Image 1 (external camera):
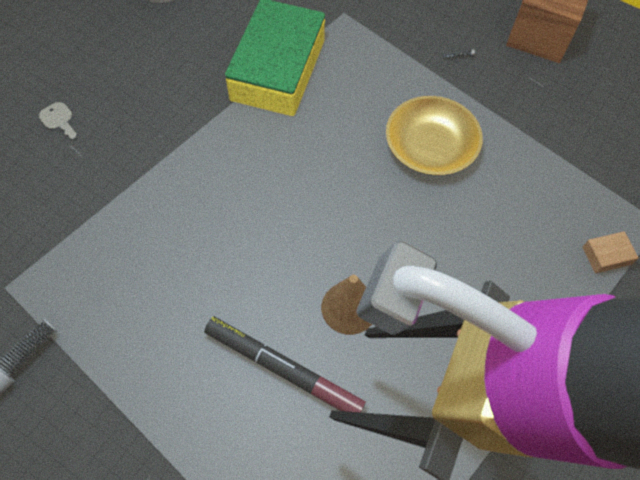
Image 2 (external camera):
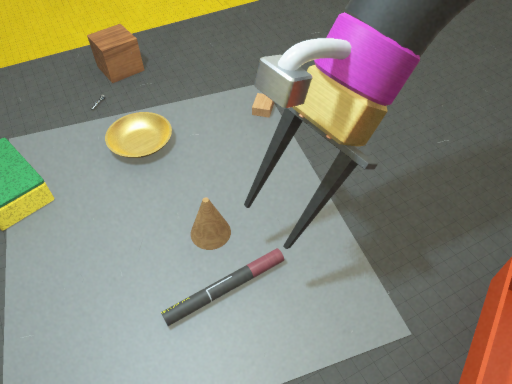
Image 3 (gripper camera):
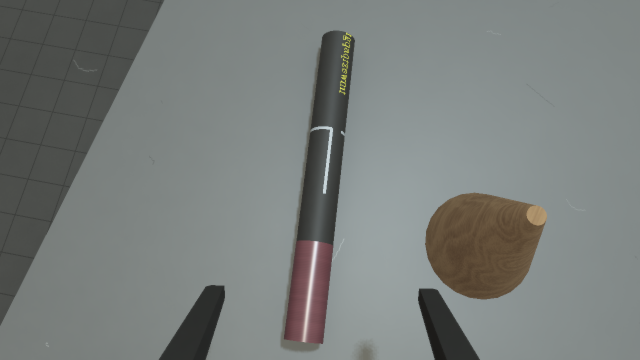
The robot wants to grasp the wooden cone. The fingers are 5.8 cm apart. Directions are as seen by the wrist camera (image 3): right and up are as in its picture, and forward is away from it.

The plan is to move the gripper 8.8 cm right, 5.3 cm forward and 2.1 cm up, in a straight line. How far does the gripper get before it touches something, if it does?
About 4.9 cm

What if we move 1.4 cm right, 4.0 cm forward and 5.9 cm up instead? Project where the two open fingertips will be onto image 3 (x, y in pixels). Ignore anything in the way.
[280, 113] and [433, 115]
